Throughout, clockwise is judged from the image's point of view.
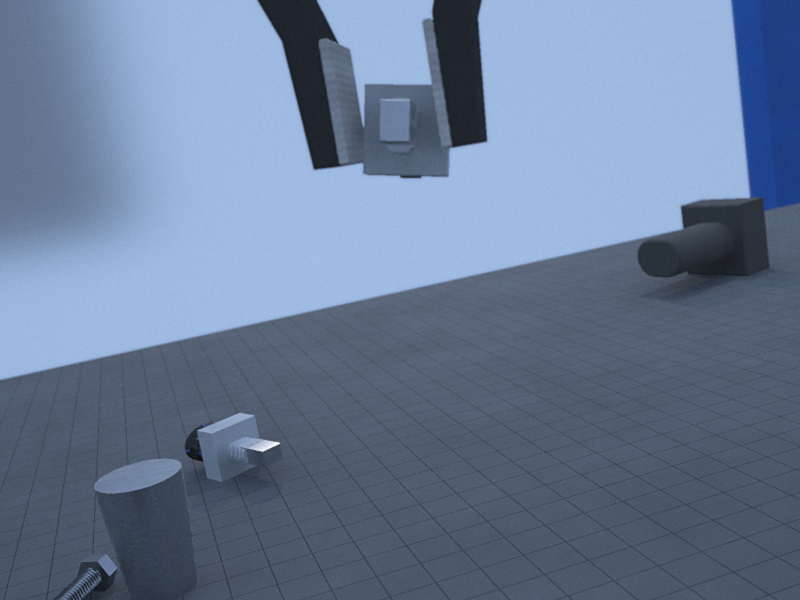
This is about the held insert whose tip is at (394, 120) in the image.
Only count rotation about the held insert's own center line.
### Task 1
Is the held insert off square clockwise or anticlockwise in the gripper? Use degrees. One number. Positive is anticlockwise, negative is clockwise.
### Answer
-10
